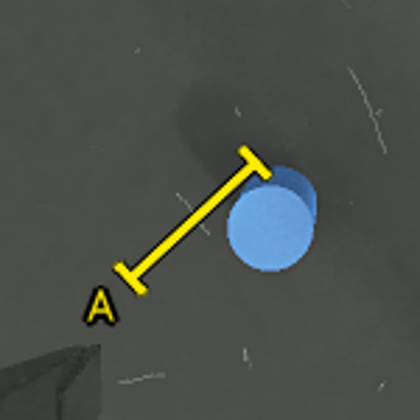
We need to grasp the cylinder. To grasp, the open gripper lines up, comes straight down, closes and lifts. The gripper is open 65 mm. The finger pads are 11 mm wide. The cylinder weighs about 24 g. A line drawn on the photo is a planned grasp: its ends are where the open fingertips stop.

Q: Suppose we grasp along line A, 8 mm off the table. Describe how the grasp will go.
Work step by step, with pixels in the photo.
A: Open fingertips: (130, 278) and (255, 162)
Way in: a finger hits the cylinder at (257, 188).
Answer: A finger hits the cylinder on the way in.
